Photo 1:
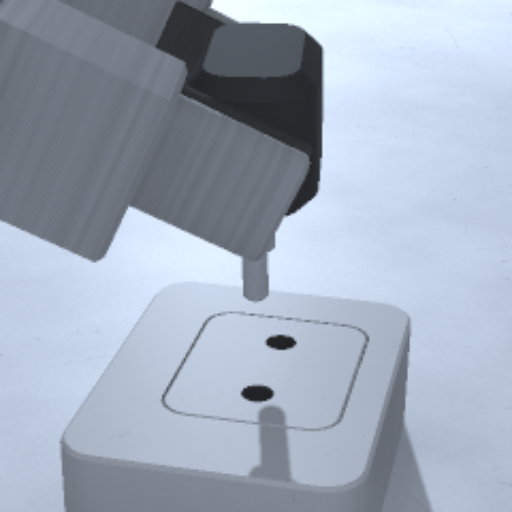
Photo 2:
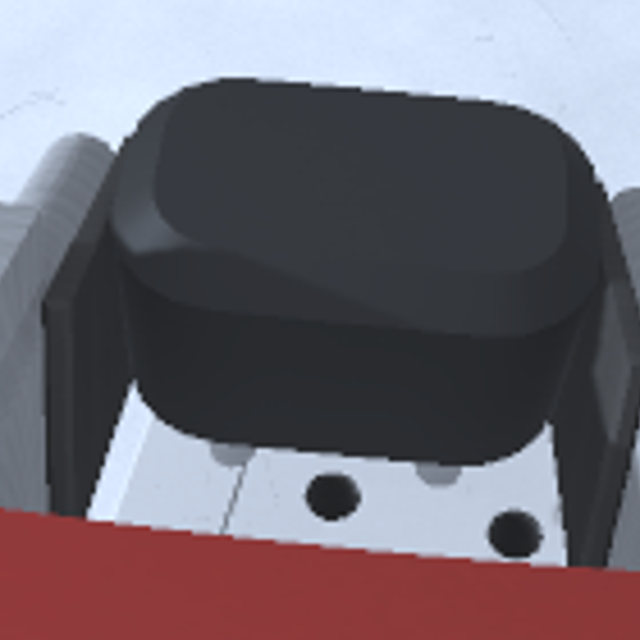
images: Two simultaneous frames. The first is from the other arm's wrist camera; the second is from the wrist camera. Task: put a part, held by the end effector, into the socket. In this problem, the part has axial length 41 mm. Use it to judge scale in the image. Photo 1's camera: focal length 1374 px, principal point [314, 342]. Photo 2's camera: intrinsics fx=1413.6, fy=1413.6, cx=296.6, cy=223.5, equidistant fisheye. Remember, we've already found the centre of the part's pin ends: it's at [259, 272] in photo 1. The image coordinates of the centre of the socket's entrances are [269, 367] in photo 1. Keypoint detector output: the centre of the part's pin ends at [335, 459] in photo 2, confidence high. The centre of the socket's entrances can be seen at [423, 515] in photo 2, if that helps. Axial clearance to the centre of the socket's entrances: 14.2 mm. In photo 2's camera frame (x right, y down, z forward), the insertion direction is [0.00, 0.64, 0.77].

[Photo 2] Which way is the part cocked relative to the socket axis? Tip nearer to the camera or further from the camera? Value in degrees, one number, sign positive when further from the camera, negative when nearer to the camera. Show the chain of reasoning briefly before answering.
If it were straight, the part would be seen about 30° from end-on
It's seen about 29° from end-on
Its top leans 30 - 29 = 1° nearer to the camera, so its tip points further from the camera
Final answer: 1
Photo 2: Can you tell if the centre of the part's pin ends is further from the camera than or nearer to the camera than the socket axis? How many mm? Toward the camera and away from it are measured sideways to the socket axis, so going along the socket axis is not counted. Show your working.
Photo 2: tip at [335, 459], socket at [423, 515]
Photo 1: tip at [259, 272], socket at [269, 367]
Let g be the gap along the axis, d the offset away from photo 2's camera, and s the offset to the right in photo 2
s ≈ -9.0 mm
In photo 2 it looks 3.9 mm out along the axis: 0.48 g + 0.88 d + 0.06 s = 3.9
In photo 1 it looks 16.9 mm out along the axis: 0.87 g - 0.04 d - 0.49 s = 16.9
Solving: g = 14.2 mm, d = -2.7 mm
Final answer: Nearer, 2.7 mm
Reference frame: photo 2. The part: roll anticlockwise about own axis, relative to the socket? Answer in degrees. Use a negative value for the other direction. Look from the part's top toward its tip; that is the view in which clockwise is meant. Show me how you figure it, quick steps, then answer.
Across its tip, its midline runs from [210, 447] to [460, 471]
Matched to the socket, that would run from [214, 431] to [458, 487]
So it's rolled about 9° anticlockwise
Final answer: 9
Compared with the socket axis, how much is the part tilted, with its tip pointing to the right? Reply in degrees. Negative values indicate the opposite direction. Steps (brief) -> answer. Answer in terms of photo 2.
Tip at [335, 459]
30 mm back along its center line: [354, 265]
If it were straight, that would be at [343, 256]
The difference has a component of 11.7 px to the right
At about 13.36 px/mm, that's 11.7 / 13.36 = 0.9 mm
Its top leans asin(0.9 / 30) = 2° that way, so its tip points to the left
Final answer: -2
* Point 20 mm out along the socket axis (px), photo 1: [271, 264]
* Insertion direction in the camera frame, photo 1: [-0.03, 0.88, 0.47]
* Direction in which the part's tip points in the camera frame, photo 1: [0.00, 0.87, 0.50]
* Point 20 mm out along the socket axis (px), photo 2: [440, 410]
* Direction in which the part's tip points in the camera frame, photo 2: [-0.02, 0.62, 0.78]
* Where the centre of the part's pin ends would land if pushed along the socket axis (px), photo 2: [332, 530]
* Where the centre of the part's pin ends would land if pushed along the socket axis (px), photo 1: [258, 342]
